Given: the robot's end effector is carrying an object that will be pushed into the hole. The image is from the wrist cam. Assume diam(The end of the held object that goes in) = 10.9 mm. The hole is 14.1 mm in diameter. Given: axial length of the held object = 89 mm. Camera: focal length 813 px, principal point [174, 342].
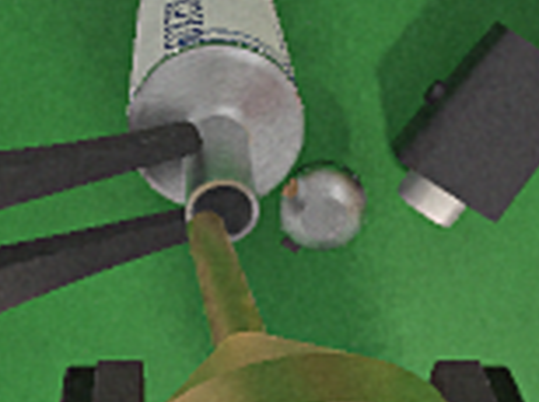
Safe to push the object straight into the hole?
Not yet. Swing the object's tail end 8° to the left, pivoting on its leading end. Shift the object 4 mm to the right and 3 mm nearer to the camera. Then slide it straight in.
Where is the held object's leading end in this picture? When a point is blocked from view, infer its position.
[205, 227]
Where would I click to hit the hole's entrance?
[222, 212]
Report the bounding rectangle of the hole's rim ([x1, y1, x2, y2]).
[191, 185, 252, 238]
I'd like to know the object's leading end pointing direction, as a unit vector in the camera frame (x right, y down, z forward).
[-0.13, -0.63, 0.77]
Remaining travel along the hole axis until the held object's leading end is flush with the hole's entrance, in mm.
1 mm
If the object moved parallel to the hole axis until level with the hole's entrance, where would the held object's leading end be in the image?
[205, 226]
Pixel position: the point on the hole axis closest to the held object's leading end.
[222, 213]
